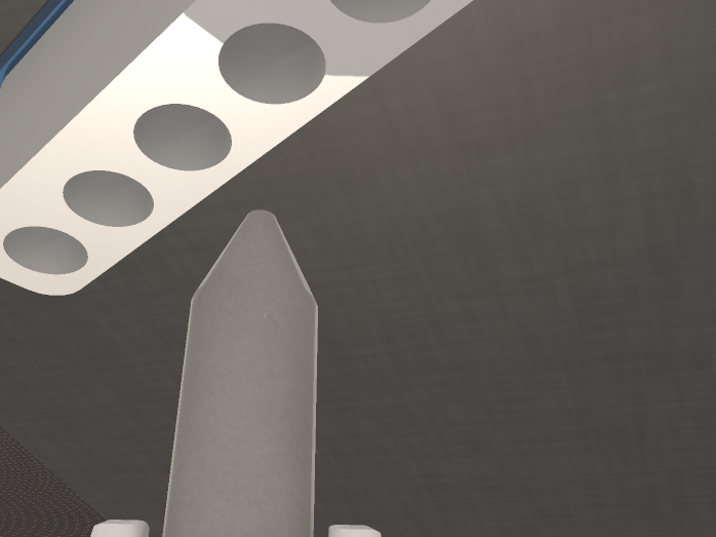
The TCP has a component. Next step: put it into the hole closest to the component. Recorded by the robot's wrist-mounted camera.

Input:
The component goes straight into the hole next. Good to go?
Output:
Yes. It's lined up and straight, so slide it straight in.

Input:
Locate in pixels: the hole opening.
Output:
(272, 65)

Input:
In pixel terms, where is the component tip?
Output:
(261, 218)

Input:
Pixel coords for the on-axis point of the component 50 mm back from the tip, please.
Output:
(239, 521)

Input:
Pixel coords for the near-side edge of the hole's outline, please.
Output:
(275, 23)

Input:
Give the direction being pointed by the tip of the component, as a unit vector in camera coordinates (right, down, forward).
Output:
[0.02, -0.80, 0.59]

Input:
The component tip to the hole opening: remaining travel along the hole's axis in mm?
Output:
37 mm

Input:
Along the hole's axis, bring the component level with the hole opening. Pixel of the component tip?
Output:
(272, 65)
